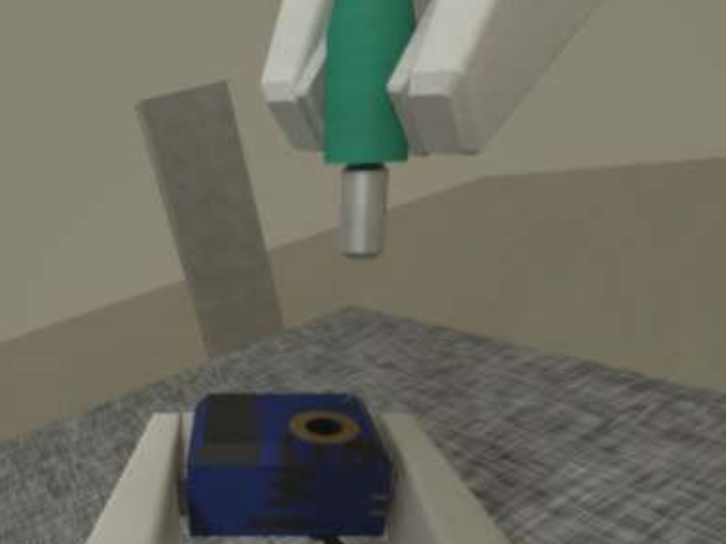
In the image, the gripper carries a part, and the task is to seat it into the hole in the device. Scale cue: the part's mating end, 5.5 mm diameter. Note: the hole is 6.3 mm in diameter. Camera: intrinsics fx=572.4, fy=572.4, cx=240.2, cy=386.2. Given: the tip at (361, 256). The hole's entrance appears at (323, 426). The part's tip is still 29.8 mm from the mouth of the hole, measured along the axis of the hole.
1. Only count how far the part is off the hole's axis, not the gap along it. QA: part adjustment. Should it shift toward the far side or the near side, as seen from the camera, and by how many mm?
Far side, 10.2 mm
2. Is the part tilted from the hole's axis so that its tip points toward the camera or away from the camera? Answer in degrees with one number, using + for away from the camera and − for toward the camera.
-2
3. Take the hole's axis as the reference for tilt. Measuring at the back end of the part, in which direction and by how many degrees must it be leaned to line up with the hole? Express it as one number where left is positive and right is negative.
-2°
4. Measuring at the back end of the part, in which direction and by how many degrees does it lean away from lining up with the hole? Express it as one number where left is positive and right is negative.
+2°
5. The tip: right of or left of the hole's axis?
Right
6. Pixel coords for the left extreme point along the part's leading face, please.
(345, 256)
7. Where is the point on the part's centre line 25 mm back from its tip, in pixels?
(371, 25)
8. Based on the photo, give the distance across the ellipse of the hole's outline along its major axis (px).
39 px
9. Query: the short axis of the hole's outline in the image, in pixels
18 px
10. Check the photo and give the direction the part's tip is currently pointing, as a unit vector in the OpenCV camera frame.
[0.04, 0.93, 0.37]
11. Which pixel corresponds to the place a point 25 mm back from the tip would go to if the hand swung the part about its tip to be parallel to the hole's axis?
(381, 23)
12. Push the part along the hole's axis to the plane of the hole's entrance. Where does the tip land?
(344, 460)
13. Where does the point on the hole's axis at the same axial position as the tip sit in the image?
(336, 241)
